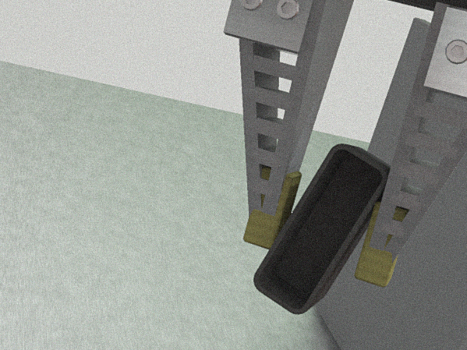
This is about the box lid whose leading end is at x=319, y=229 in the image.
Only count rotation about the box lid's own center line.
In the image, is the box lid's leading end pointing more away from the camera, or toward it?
Toward
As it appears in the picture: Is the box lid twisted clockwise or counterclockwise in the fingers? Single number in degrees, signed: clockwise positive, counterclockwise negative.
15
